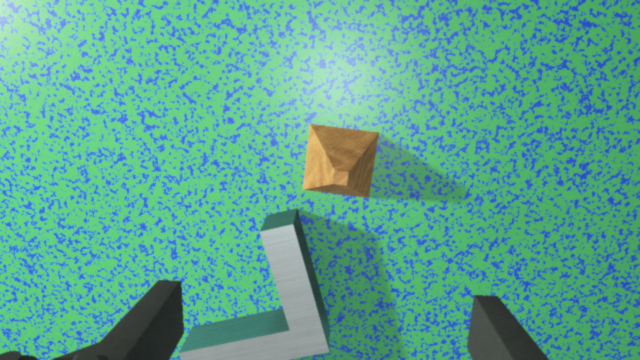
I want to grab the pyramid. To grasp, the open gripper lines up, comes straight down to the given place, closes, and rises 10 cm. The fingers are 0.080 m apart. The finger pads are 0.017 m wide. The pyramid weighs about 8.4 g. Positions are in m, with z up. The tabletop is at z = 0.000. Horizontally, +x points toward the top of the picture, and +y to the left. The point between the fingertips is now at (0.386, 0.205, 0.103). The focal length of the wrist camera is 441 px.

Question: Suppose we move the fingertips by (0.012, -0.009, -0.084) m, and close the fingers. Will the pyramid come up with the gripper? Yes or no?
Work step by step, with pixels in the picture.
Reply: Open fingertips: (262, 184) and (439, 192)
Their height above the table: 0.020 m
Way in: clear.
The fingers overlap it by 0.011 m from their tips.
Width at the pads: 0.016 m
Once gripped, the pads press on it about 25° from head-on.
Weight: about 8.4 g
Center of mass: (340, 166), 0.004 m horizontally from the middle of where it's gripped
The pads can hold that.
Answer: Yes

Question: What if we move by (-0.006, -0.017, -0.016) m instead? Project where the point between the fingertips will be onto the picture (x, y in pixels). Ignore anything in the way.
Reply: (380, 305)

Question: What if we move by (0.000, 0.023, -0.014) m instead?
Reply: (251, 288)
